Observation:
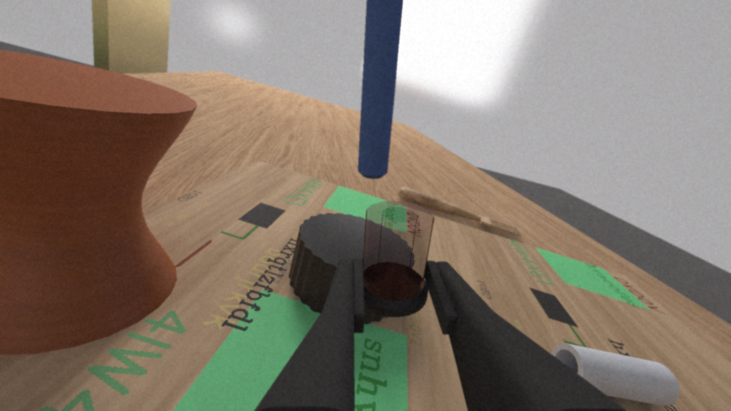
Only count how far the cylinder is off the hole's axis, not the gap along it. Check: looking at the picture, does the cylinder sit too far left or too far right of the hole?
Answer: Too far left
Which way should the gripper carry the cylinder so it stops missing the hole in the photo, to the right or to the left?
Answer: It should carry it to the right.
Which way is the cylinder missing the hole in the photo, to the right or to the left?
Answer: It's missing it to the left.
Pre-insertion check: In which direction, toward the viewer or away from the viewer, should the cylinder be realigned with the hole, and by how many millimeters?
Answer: Away from the viewer, 1.8 mm
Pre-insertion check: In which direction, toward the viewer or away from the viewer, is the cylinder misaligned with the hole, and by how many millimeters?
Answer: Toward the viewer, 1.8 mm
